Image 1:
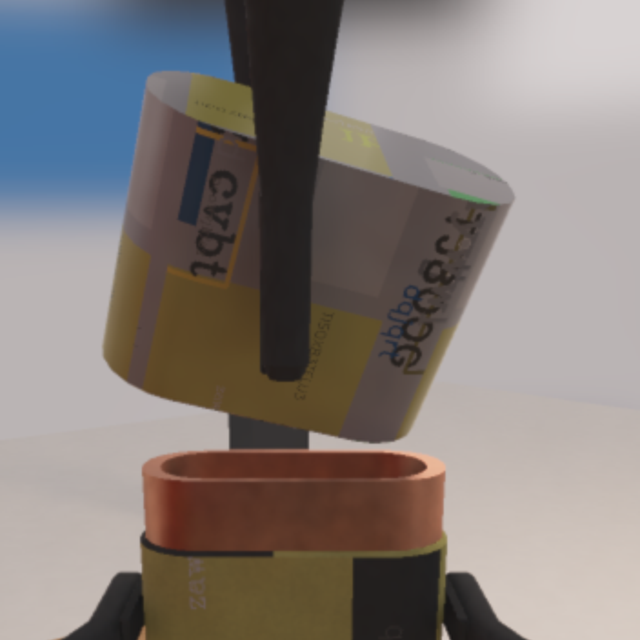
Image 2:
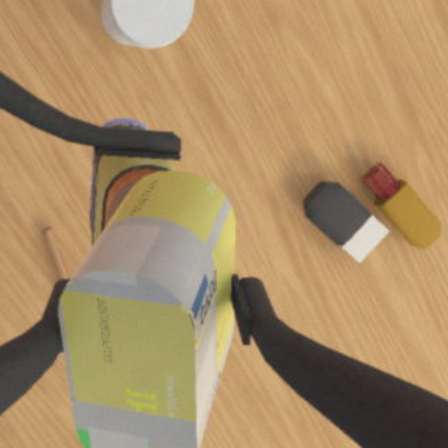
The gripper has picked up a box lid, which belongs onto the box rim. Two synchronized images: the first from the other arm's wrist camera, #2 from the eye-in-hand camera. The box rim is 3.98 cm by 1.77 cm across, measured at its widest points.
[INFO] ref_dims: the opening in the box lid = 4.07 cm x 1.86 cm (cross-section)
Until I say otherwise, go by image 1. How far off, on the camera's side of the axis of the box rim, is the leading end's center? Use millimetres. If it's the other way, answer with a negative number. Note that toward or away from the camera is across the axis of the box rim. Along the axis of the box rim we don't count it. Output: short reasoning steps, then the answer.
Image 1: leading end at (262, 380), box rim at (293, 464)
Image 2: leading end at (181, 270), box rim at (147, 271)
Let g be the gap along the axis, d the offset away from image 1's camera, and s the offset to the right in image 1
s ≈ -4.1 mm
In image 1 it looks 11.3 mm out along the axis: 0.97 g + 0.23 d = 11.3
In image 2 it looks 6.4 mm across the axis (right is positive): 0.95 d - 0.32 s = 6.4
Solving: g = 10.4 mm, d = 5.4 mm
=> -5.4
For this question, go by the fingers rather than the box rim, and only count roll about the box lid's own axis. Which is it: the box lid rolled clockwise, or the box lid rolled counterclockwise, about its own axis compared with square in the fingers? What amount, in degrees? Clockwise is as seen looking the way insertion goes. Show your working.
Across its leading end, its midline runs from (103, 343) to (410, 414)
Square in the fingers, that would run from (103, 341) to (411, 417)
So it's rolled about 2° counterclockwise
=> 2° counterclockwise
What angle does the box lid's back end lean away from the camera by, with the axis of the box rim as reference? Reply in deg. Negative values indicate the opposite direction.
-22
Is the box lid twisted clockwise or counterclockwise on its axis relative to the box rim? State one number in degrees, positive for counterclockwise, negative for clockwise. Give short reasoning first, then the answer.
Across its leading end, its midline runs from (103, 343) to (410, 414)
Matched to the box rim, that would run from (106, 335) to (412, 423)
So it's rolled about 6° counterclockwise
=> 6
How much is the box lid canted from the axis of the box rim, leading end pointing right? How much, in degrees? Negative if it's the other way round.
-16
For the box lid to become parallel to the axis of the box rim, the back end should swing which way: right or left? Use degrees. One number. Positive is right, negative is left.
-16
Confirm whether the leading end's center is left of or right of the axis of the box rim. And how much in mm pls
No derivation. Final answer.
4.1 mm left
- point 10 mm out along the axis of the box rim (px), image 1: (293, 388)
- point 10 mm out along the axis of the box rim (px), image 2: (152, 289)
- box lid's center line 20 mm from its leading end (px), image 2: (152, 336)
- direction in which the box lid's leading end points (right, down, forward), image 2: [0.27, -0.51, 0.82]
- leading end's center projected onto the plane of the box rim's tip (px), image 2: (174, 253)
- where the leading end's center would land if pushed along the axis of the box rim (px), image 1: (263, 455)
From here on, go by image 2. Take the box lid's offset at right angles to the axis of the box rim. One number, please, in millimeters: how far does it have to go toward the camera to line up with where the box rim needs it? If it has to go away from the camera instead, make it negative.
-1.7 mm
